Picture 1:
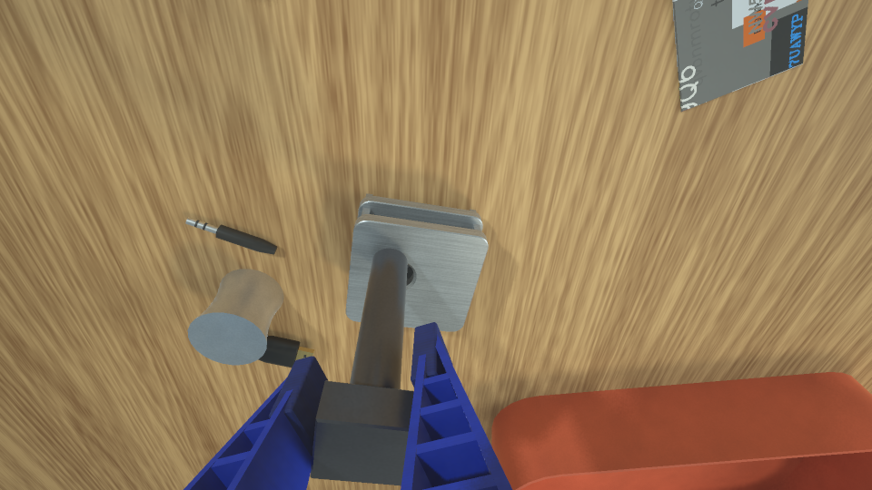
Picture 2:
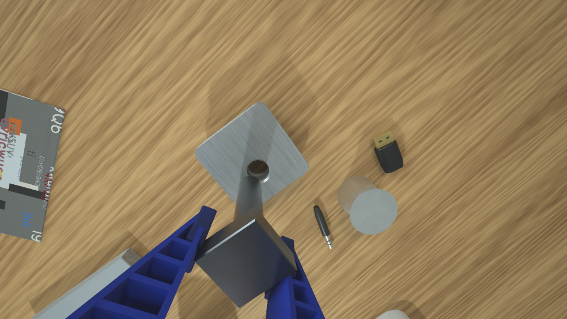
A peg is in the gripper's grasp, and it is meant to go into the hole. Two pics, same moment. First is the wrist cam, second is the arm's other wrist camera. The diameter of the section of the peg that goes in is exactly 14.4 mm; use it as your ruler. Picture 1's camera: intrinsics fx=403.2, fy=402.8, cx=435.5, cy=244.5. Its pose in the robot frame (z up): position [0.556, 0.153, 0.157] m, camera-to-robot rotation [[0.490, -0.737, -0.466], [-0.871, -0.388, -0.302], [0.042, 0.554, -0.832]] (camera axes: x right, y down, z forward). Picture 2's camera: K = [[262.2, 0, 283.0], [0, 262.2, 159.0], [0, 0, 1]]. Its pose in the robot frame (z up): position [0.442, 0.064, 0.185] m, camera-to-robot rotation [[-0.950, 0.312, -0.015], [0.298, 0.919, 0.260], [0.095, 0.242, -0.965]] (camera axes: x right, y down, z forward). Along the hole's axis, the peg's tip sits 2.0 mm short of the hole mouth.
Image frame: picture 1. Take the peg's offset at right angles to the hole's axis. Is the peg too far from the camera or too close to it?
Too close to the camera, by 9.8 mm.
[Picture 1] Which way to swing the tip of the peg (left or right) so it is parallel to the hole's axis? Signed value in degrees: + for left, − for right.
+1
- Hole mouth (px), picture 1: [396, 276]
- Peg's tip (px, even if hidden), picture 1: [390, 260]
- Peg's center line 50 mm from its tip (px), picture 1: [378, 356]
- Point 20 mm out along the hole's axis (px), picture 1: [394, 308]
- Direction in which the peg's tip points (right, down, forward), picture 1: [-0.02, -0.56, 0.83]
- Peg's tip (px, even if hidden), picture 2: [249, 185]
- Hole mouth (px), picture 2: [258, 171]
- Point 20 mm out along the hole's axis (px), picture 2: [258, 181]
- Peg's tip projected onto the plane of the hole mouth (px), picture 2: [250, 184]
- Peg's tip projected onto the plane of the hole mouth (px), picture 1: [390, 257]
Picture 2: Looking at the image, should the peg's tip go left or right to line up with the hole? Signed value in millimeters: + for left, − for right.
-4.9
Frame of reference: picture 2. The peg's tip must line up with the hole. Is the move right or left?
Right
